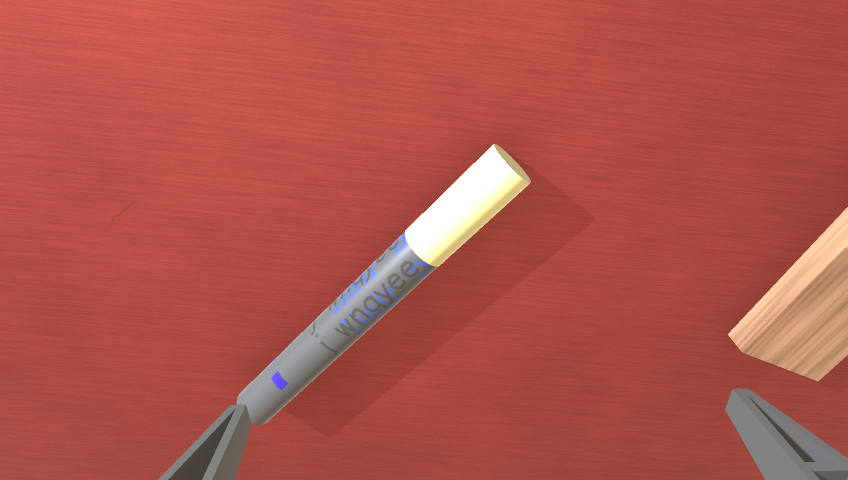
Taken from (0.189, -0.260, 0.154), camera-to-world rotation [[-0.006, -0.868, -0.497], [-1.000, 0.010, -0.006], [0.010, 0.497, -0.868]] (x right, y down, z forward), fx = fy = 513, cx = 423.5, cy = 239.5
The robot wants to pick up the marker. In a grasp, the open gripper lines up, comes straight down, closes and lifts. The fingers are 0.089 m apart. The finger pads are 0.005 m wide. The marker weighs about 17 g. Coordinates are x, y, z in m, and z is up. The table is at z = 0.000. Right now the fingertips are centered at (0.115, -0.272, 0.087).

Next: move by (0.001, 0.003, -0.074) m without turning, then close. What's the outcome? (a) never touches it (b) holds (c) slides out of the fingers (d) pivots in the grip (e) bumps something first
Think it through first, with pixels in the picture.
Open fingertips: (305, 223) and (593, 213)
Their height above the table: 0.013 m
Way in: clear.
The fingers overlap it by 0.003 m from their tips.
They meet a corner or a slope.
That's too steep for friction to hold.
Answer: c

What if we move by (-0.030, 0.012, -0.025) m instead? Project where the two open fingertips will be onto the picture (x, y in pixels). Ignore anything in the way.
(251, 420) and (597, 409)

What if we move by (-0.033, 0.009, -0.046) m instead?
(281, 369) and (582, 359)

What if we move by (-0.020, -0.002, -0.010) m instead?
(285, 439) and (686, 427)
